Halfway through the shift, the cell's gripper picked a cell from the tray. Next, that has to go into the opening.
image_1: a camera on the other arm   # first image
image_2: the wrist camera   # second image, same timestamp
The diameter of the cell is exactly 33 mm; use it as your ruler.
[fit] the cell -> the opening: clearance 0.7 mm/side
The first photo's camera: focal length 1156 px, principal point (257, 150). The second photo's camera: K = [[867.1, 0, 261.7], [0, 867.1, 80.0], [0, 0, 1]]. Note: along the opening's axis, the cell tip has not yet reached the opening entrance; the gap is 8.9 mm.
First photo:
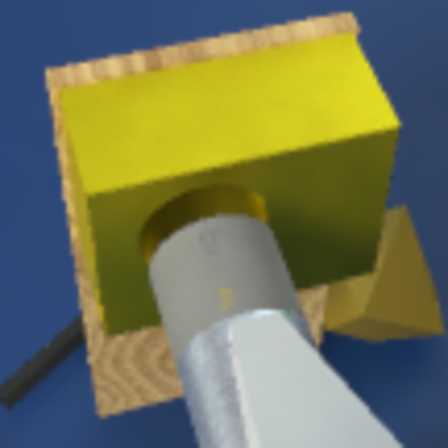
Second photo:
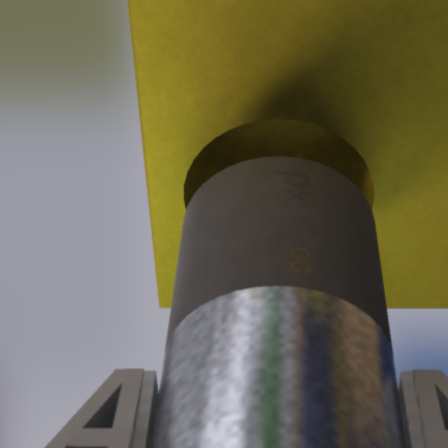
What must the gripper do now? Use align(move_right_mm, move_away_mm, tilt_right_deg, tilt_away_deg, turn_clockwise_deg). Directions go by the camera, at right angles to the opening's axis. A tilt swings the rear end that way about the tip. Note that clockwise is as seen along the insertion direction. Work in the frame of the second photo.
align(0.0, -0.1, 0, 0, 0)
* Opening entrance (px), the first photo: (203, 230)
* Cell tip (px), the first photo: (212, 257)
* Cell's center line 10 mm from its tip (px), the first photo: (223, 288)
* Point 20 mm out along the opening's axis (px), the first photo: (225, 292)
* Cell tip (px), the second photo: (278, 231)
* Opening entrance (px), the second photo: (278, 197)
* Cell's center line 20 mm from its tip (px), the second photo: (278, 320)
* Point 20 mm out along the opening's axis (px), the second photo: (279, 277)
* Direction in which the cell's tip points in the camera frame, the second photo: [0.02, -0.53, 0.85]
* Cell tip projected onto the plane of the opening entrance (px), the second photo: (278, 198)
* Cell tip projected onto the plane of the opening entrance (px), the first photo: (203, 230)
